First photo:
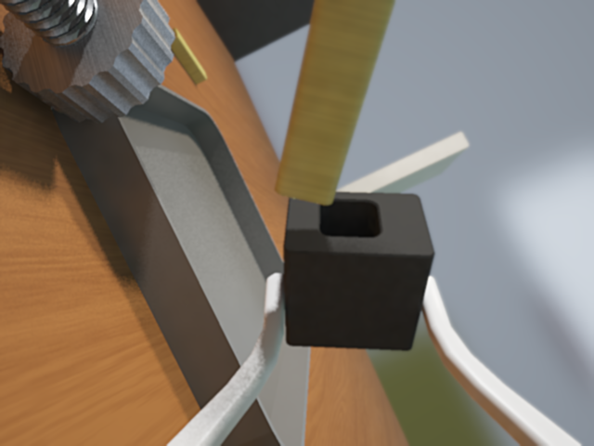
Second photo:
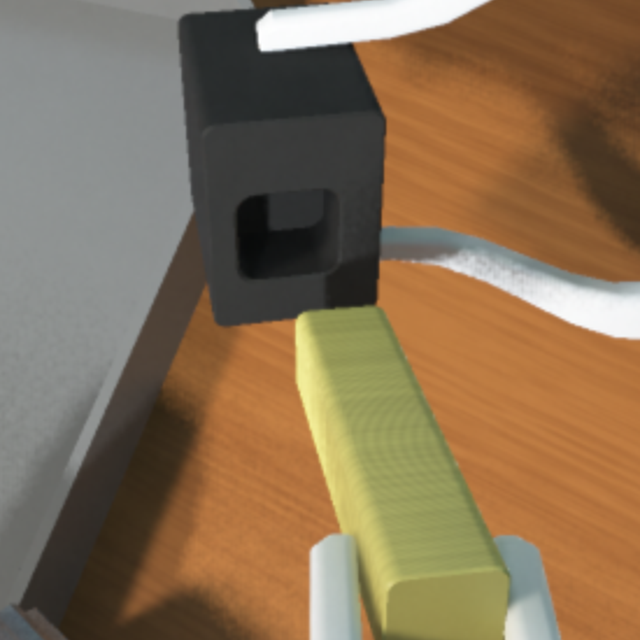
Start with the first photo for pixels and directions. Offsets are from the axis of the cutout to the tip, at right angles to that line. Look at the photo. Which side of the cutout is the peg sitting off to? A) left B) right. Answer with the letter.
A
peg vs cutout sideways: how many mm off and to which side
10.3 mm, left
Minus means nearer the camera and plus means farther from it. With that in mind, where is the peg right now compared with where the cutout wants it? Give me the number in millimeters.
-5.2 mm
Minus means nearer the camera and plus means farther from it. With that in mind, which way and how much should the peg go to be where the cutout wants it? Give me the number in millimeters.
+5.2 mm
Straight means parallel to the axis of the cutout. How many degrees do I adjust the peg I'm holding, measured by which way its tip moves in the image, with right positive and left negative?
12°
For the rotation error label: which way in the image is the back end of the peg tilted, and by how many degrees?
Right, 12°
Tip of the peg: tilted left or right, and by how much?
Left by 12°
